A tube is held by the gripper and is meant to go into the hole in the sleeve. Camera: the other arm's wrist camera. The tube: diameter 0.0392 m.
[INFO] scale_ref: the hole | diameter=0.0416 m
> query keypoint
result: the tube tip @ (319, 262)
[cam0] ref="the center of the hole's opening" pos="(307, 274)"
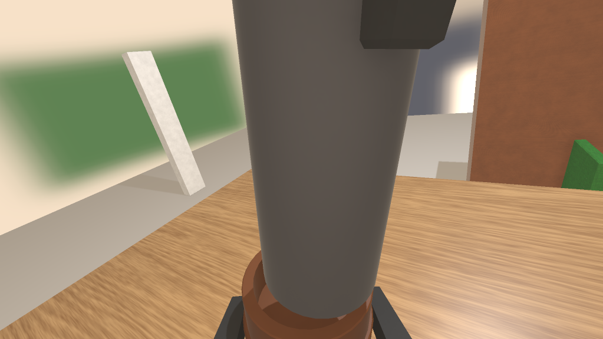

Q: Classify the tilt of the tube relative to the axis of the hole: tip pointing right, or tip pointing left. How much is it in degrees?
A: 1° left
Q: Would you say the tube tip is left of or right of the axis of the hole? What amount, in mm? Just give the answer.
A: 4.6 mm right
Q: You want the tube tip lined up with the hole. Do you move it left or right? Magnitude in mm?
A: 4.6 mm left
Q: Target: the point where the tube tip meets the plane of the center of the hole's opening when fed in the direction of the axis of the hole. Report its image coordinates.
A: (319, 283)
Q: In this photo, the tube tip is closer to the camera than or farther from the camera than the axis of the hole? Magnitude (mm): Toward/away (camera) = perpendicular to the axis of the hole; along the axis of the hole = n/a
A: 4.3 mm closer
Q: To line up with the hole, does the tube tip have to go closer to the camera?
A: No
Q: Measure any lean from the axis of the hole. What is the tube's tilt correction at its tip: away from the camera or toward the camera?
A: The tip needs 3° toward the camera.
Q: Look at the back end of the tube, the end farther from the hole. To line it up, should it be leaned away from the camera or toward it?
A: Away
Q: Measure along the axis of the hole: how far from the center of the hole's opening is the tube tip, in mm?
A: 10.7 mm
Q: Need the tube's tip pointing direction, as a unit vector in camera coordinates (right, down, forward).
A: [0.00, 0.90, 0.44]
